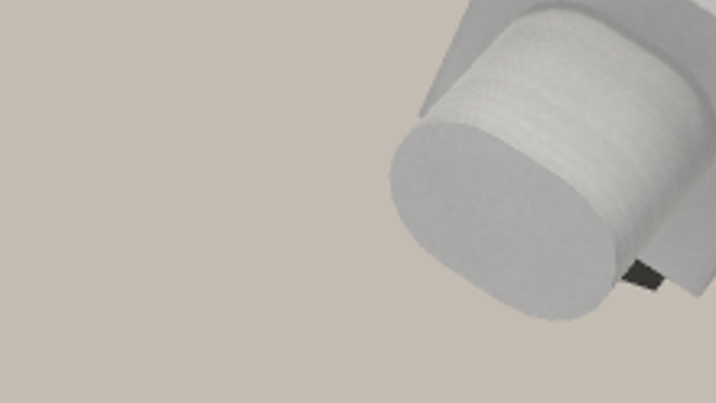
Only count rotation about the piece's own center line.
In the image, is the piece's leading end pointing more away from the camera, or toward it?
toward
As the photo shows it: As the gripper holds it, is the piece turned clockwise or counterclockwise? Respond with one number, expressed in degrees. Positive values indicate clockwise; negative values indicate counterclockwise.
+16.1
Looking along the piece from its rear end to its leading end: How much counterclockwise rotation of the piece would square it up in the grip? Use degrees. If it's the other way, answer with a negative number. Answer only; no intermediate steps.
-16.1
